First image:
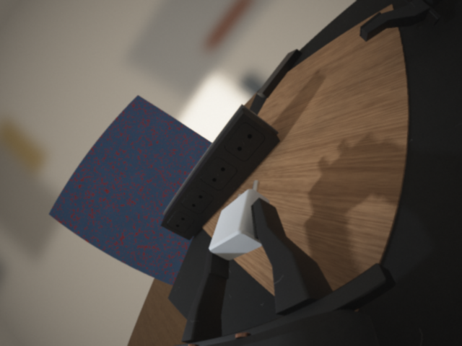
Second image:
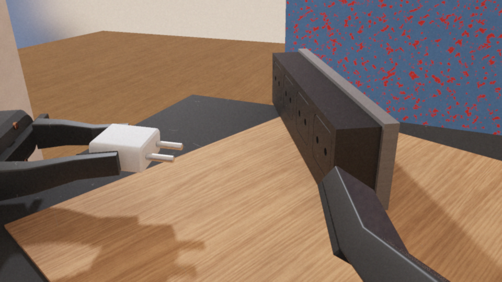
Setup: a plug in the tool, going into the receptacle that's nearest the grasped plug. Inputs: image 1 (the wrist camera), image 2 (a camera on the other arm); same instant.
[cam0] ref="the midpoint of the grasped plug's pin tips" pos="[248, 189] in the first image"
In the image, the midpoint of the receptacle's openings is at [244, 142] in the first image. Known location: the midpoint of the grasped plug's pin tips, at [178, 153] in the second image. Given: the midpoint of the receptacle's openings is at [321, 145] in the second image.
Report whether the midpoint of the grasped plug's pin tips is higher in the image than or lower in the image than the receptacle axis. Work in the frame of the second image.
Higher
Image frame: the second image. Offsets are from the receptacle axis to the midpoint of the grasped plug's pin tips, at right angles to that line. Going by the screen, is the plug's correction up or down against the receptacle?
The correction is down on the screen.
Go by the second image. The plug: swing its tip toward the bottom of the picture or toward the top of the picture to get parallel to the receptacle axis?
Up
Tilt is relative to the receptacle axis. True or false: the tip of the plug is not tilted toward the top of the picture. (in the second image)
True
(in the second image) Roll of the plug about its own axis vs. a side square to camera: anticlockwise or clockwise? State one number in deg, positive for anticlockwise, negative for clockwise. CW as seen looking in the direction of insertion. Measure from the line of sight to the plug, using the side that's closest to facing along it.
-27
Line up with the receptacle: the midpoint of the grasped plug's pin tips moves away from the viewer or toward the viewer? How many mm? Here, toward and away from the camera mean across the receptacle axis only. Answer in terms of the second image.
0.1 mm away
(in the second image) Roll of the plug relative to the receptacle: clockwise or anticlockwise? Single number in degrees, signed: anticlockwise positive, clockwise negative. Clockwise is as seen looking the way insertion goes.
0
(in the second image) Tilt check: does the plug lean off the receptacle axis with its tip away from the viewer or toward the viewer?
Toward
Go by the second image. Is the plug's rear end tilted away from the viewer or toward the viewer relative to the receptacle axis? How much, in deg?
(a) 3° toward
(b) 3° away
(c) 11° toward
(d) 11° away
d
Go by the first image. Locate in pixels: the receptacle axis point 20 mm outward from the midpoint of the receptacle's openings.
[245, 149]
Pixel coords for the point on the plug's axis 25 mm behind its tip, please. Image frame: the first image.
[242, 215]
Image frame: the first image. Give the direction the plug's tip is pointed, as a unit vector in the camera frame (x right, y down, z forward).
[0.21, -0.61, 0.76]
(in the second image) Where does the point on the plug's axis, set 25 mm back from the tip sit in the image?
[139, 148]
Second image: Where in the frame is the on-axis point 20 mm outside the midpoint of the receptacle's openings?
[291, 147]
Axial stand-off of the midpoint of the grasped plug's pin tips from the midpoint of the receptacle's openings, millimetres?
92.0 mm
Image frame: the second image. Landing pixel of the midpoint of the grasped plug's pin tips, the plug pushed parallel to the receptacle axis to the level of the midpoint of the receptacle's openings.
[321, 143]
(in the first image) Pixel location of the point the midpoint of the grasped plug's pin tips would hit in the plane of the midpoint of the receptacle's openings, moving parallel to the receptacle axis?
[243, 142]
